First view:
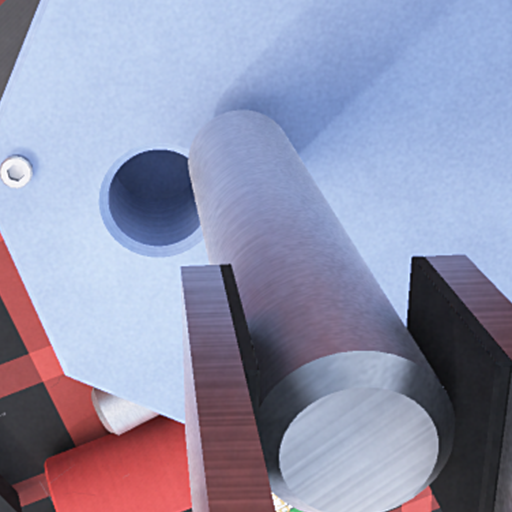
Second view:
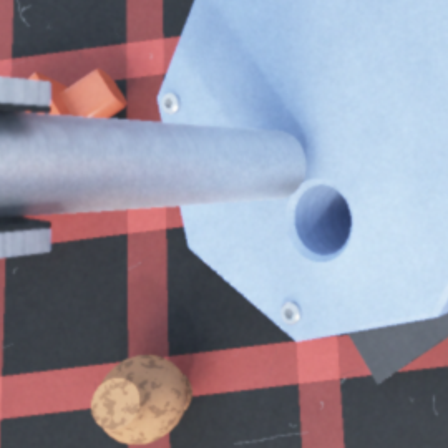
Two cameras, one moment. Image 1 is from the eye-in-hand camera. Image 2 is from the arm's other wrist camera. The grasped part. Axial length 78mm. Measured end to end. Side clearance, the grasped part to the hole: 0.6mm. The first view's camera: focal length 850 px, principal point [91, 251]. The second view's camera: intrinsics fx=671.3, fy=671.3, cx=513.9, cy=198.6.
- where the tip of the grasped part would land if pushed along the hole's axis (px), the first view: [235, 150]
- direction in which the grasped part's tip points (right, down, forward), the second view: [0.36, -0.05, 0.93]
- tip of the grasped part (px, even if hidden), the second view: [283, 165]
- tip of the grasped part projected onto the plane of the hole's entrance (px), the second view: [293, 164]
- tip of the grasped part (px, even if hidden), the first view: [237, 156]
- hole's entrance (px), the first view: [158, 201]
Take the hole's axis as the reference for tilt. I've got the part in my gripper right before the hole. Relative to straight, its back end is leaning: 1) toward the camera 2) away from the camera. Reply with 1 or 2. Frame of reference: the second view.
1
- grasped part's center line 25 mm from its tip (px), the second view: [201, 164]
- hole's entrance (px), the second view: [318, 220]
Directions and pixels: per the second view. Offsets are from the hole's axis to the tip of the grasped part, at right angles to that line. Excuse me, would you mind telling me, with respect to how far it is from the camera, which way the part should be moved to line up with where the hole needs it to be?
Nearer the camera
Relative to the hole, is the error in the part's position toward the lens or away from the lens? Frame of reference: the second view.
Away from the lens
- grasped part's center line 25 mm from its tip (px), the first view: [260, 211]
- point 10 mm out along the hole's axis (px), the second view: [289, 224]
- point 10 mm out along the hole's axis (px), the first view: [160, 221]
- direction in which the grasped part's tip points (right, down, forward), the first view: [0.04, -0.40, 0.91]
